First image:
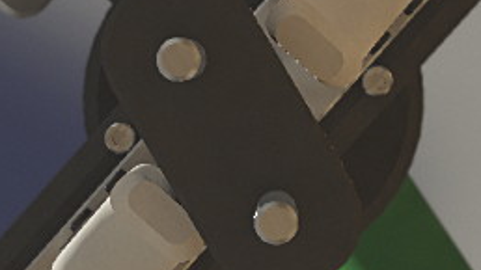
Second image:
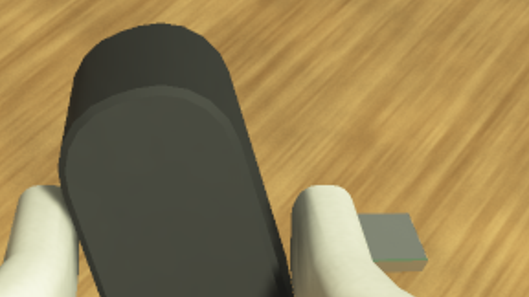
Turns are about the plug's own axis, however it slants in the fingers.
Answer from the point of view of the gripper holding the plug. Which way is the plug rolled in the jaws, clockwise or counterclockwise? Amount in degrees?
17° counterclockwise
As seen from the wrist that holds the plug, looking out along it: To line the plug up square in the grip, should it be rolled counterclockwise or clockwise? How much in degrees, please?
17° clockwise
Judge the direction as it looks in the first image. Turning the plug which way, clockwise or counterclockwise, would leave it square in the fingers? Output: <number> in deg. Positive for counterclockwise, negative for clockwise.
17
